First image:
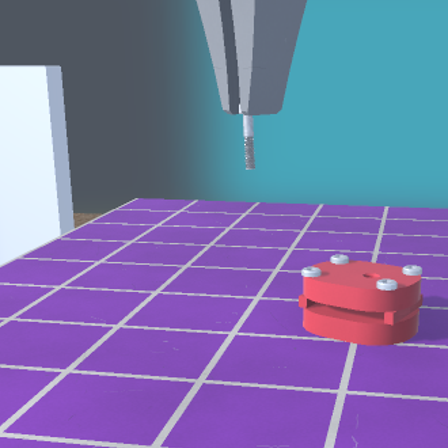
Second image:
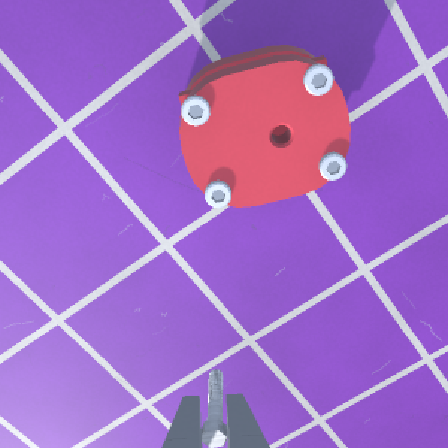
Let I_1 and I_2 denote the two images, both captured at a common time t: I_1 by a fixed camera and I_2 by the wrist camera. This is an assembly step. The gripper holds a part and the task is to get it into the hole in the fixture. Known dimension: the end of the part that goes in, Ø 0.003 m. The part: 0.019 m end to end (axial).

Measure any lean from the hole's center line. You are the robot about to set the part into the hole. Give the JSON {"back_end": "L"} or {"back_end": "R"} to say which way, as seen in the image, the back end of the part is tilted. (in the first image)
{"back_end": "L"}
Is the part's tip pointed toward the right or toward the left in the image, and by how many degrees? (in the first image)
Toward the right, 3°
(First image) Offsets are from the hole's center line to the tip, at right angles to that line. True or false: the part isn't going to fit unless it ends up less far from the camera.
False
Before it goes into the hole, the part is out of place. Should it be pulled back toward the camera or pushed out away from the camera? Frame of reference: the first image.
Pushed out
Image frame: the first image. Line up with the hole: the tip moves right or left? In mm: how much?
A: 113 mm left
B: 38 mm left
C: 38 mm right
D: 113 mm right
C
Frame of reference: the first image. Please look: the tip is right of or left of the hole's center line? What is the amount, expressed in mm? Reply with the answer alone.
38 mm left
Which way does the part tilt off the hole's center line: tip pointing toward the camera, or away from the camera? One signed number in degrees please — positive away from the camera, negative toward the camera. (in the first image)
-1
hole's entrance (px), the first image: [371, 275]
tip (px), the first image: [250, 168]
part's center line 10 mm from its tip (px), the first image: [248, 134]
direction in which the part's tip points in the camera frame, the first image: [0.04, 0.95, 0.30]
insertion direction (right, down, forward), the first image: [0.00, 0.95, 0.32]
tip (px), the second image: [215, 374]
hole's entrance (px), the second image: [281, 135]
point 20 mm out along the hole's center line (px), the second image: [293, 165]
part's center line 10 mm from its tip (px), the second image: [215, 406]
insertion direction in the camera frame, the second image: [-0.06, -0.51, 0.86]
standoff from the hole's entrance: 37 mm
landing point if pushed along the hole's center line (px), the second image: [211, 285]
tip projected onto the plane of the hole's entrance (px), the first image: [251, 288]
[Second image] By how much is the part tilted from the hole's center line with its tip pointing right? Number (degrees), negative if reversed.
3
